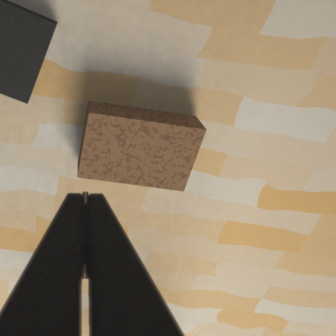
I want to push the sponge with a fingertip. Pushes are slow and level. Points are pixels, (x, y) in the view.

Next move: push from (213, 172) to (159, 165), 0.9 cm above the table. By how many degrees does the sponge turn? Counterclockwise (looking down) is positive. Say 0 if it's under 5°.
-10
